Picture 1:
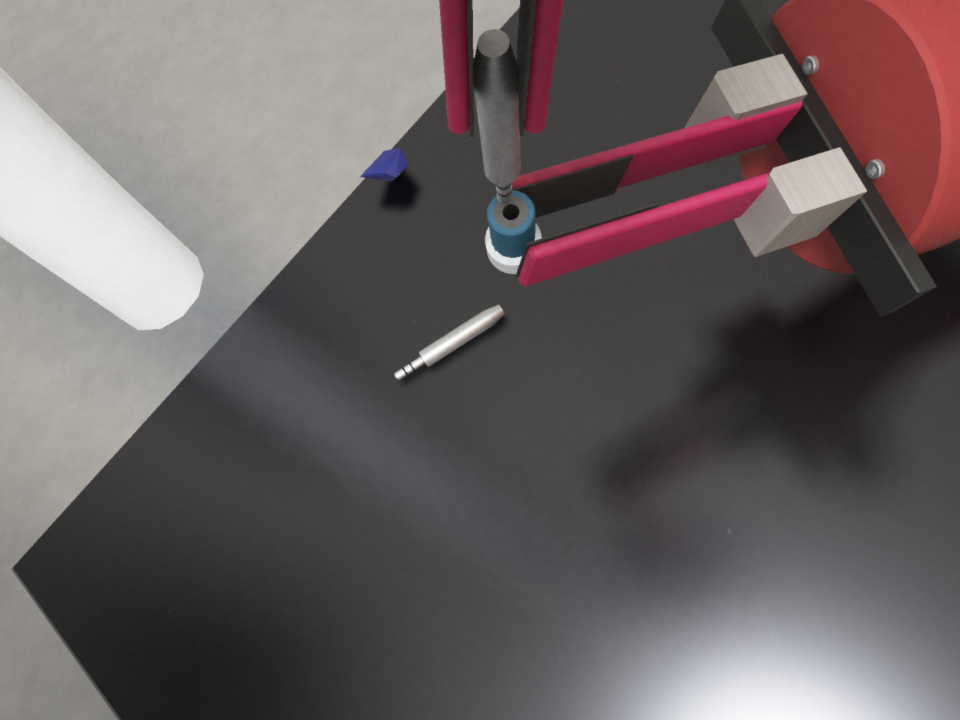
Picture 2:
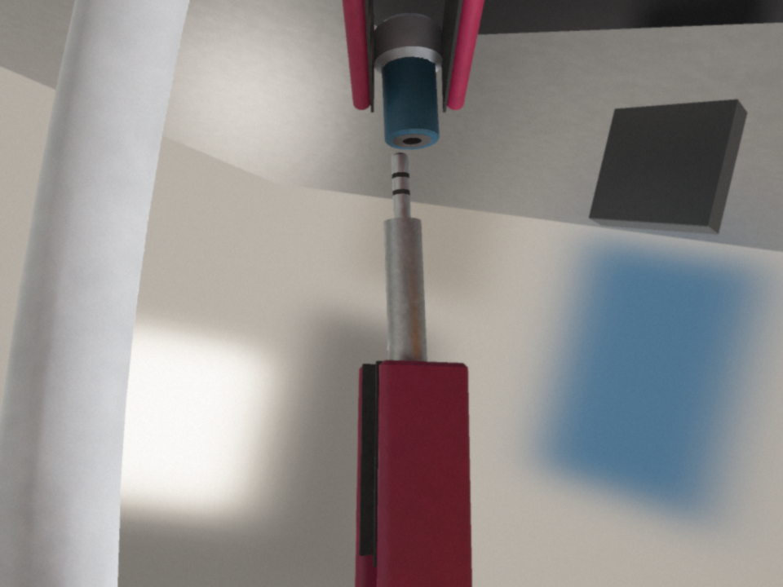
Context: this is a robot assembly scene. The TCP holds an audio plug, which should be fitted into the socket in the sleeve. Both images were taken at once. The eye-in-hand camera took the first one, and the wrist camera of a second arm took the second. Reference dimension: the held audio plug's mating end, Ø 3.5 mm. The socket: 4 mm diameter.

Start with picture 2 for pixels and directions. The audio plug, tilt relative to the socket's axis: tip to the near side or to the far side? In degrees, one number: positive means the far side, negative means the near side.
1
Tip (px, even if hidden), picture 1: (504, 198)
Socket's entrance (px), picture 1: (510, 212)
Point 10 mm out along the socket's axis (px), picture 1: (509, 193)
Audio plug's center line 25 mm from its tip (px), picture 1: (500, 140)
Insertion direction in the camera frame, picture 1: [0.08, 0.21, 0.97]
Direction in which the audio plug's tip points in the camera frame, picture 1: [0.07, 0.22, 0.97]
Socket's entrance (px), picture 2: (412, 140)
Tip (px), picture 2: (399, 154)
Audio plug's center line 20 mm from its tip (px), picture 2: (403, 251)
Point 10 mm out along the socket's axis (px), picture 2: (414, 188)
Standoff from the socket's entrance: 2.7 mm
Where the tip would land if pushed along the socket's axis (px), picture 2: (399, 142)
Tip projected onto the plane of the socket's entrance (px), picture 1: (505, 203)

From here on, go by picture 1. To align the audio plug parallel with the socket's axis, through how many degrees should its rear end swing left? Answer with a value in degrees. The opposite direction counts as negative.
1
